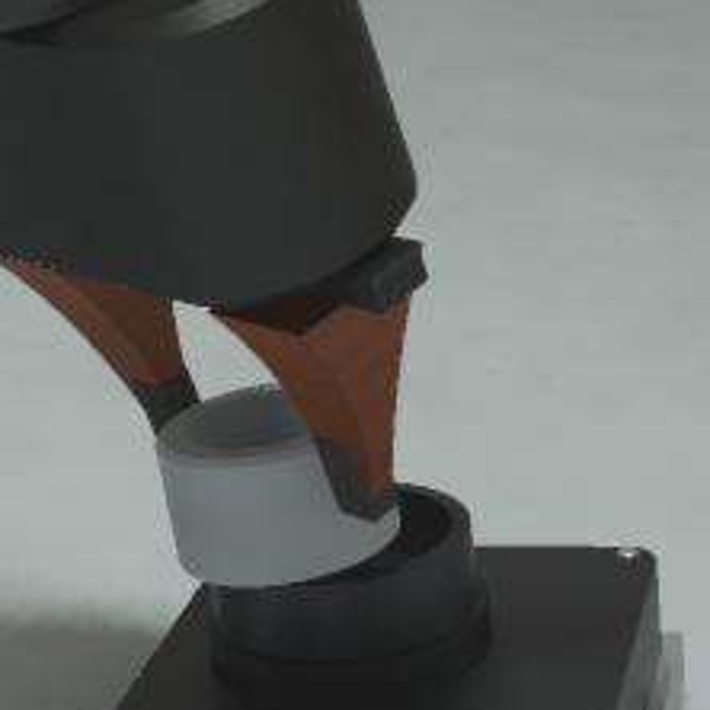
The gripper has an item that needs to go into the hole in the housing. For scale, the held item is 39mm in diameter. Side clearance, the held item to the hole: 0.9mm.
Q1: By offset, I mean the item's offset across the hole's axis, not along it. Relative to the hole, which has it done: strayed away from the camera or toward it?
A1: toward

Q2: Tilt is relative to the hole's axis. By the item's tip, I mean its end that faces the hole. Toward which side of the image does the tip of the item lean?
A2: Right

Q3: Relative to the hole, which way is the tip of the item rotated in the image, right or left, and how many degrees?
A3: Right, 4 degrees

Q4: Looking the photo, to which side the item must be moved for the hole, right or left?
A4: Right
